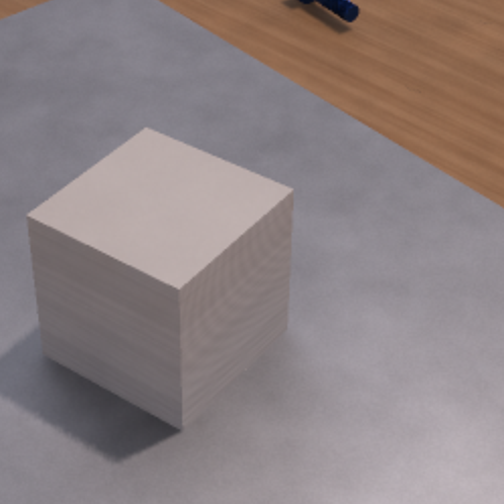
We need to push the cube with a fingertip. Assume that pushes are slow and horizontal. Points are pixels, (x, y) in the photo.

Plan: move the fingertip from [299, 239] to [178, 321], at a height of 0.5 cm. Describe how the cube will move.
It slides along with almost no turn.
